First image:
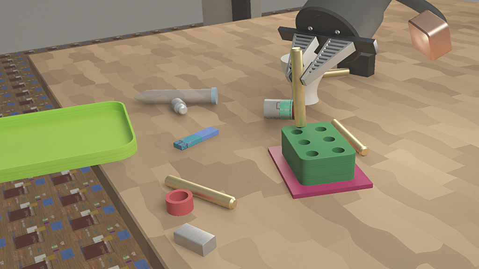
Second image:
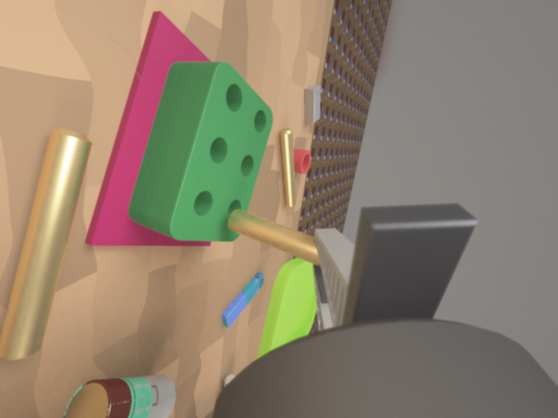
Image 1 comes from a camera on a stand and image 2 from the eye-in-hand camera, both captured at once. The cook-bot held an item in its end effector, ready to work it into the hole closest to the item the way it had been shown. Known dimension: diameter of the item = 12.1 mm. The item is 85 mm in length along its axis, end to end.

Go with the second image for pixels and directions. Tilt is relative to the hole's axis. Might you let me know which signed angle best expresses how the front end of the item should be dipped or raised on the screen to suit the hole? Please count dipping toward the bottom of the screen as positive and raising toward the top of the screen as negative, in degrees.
+3°
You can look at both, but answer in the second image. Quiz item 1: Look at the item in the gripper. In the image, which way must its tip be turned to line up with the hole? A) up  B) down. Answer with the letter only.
B
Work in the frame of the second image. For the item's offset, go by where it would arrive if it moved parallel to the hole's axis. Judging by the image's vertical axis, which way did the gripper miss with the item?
Down
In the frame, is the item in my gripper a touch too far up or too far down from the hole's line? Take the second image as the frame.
down
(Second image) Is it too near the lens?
Yes
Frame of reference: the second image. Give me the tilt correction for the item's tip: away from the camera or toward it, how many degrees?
Away from the camera, 2°
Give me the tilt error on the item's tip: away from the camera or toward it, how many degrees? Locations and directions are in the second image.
Toward the camera, 2°
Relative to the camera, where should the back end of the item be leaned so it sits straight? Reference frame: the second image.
Toward the camera
